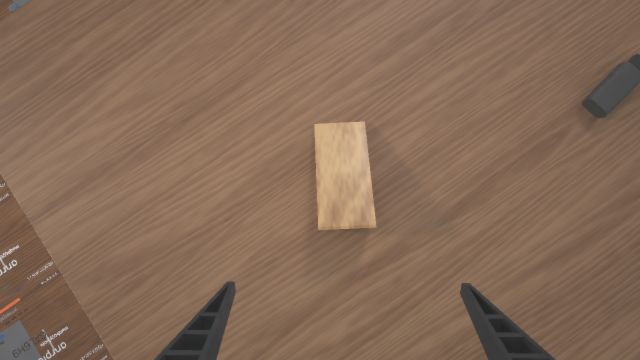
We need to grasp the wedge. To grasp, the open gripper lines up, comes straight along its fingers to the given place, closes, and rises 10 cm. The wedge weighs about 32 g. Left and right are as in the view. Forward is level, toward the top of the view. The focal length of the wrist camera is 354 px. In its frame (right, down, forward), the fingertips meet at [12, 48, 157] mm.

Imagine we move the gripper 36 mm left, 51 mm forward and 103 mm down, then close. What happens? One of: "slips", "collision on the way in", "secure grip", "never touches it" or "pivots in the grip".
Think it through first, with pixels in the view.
Open fingertips: [223, 188] and [356, 188]
Their height above the table: 7 mm
Way in: a finger hits the wedge at [362, 207].
Answer: collision on the way in
